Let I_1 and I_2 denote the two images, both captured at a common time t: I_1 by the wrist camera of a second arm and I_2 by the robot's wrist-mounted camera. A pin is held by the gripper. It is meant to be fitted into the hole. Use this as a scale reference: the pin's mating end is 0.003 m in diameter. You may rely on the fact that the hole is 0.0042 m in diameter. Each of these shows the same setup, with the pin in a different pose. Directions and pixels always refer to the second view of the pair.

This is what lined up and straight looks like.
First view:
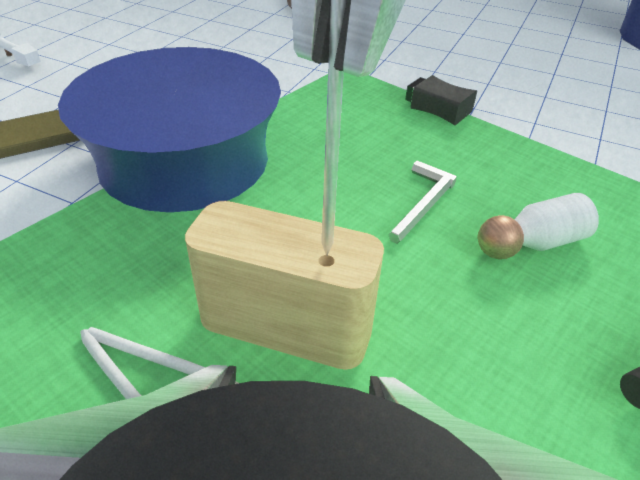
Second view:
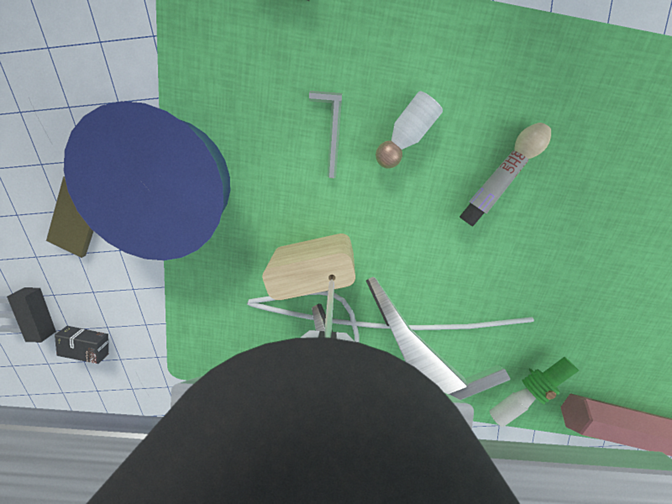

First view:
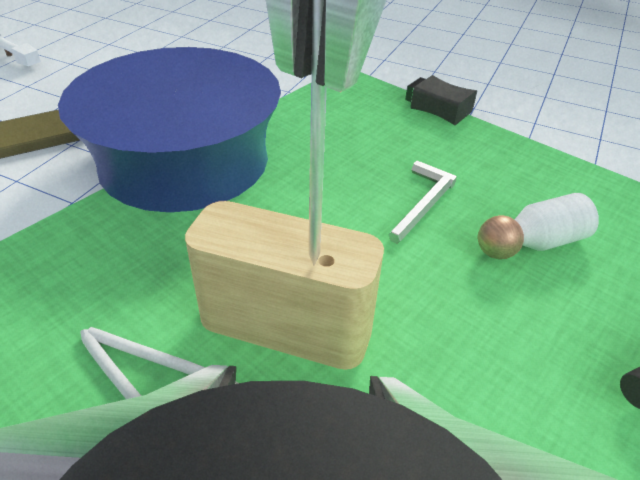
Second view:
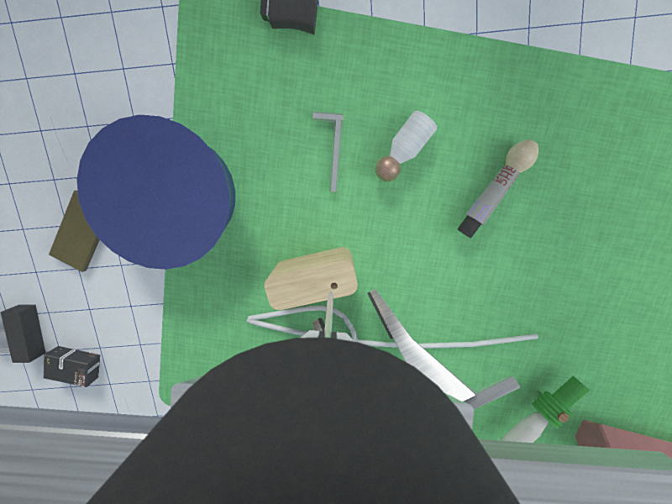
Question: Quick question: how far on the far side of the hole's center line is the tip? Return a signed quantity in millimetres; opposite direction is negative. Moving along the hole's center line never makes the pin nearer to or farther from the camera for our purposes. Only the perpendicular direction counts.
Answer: 3.3
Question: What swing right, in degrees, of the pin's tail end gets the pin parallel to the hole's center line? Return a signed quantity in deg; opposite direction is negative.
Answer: 0
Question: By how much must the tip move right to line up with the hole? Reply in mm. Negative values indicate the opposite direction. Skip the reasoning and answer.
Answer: 1.6
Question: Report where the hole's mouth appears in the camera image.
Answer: (334, 285)
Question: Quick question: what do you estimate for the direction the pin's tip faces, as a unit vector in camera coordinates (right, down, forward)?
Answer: [0.01, -0.23, 0.97]
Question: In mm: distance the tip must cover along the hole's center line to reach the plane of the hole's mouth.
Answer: 0.2 mm

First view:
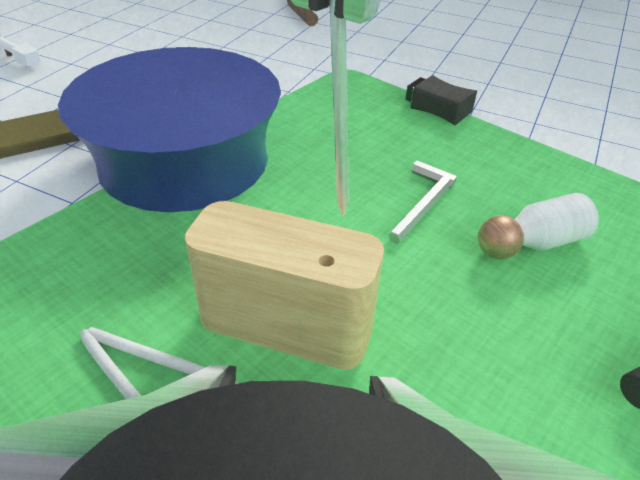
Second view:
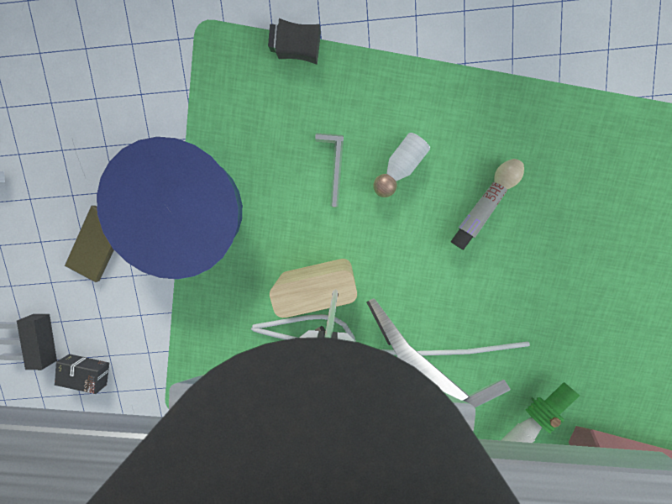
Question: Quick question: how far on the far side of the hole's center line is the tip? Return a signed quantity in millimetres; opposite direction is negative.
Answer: -6.7
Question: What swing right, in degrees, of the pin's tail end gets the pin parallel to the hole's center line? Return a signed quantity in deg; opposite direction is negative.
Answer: 3
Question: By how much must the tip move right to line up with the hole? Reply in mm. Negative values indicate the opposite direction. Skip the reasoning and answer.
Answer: -0.2
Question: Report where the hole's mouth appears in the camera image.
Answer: (335, 294)
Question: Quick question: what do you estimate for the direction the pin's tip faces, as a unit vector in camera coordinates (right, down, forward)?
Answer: [0.06, -0.25, 0.97]
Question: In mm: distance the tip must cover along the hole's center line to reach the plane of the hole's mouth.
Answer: 10.6 mm

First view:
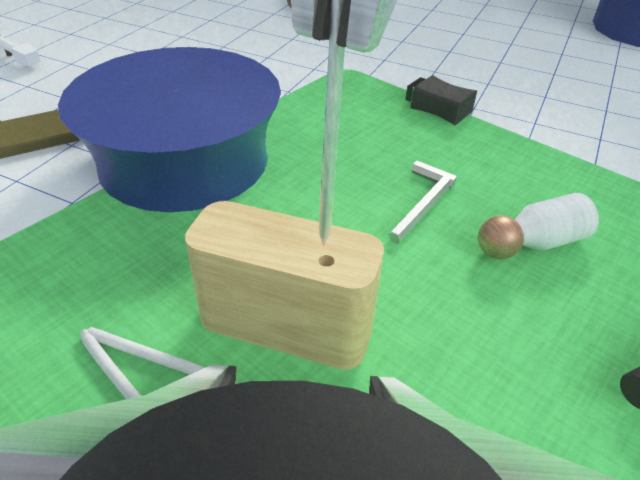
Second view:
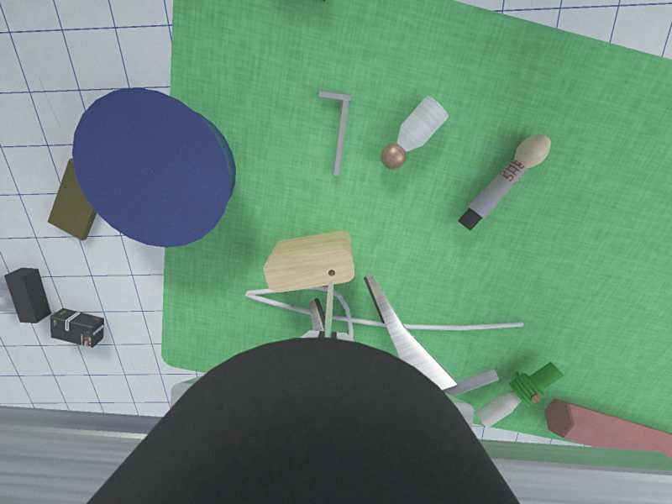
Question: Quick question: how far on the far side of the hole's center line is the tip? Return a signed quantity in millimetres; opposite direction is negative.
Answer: 1.7
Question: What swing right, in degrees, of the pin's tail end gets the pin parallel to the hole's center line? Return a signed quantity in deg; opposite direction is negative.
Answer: 0
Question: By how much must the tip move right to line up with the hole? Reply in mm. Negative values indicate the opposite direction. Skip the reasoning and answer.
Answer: 0.0
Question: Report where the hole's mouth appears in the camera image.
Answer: (331, 273)
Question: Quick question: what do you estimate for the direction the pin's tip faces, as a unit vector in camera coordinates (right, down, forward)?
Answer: [0.01, -0.35, 0.94]
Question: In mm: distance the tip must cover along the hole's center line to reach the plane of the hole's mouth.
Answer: 6.7 mm

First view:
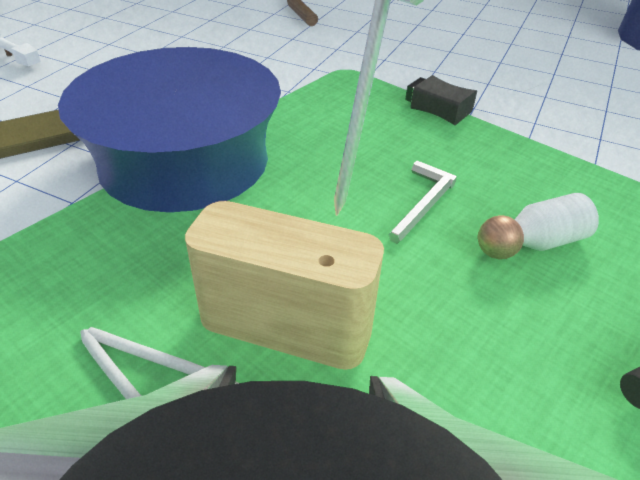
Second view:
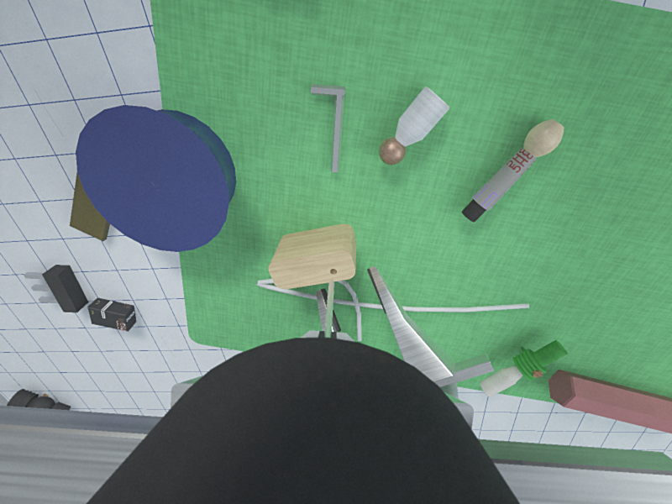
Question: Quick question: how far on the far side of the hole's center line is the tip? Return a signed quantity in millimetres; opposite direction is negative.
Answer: -3.6
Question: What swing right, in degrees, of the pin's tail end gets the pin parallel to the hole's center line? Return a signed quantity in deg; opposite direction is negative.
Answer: -2
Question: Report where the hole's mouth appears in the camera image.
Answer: (333, 271)
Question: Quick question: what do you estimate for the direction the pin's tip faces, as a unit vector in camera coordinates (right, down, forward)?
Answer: [0.02, -0.37, 0.93]
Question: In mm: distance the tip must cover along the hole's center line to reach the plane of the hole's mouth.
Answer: 12.7 mm

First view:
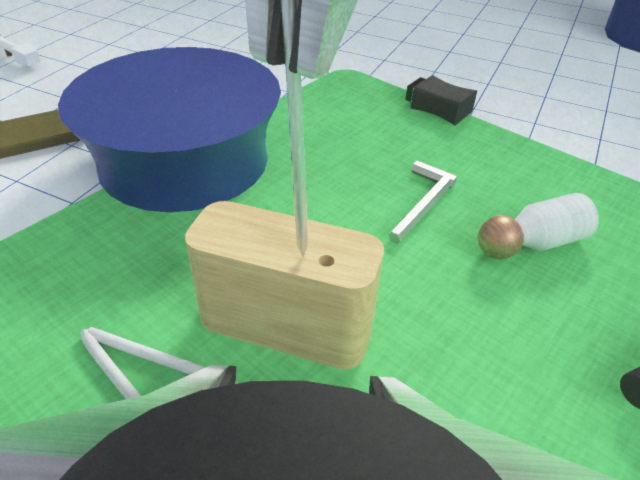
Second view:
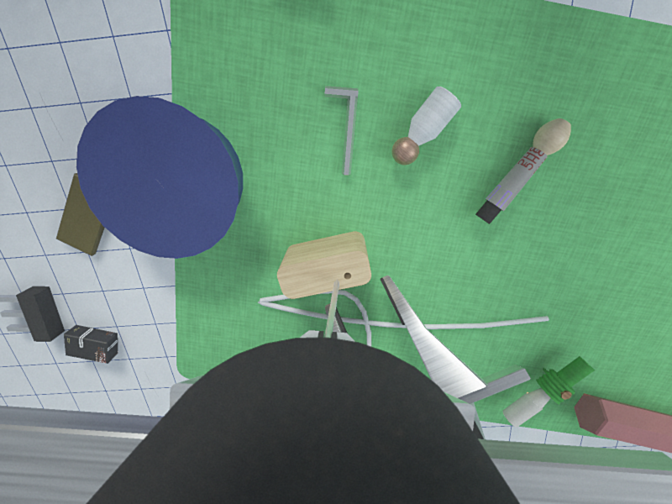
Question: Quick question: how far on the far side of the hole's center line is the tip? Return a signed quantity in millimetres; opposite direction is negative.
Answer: 2.1
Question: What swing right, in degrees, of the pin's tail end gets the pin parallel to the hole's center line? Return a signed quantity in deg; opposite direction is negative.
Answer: 3
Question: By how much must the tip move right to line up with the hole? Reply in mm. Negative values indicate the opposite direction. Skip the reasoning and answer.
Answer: 5.7
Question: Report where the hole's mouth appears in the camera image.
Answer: (347, 275)
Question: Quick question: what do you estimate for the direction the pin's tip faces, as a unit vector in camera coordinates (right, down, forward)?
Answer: [0.08, -0.37, 0.93]
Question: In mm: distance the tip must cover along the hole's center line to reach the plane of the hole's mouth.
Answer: 0.2 mm
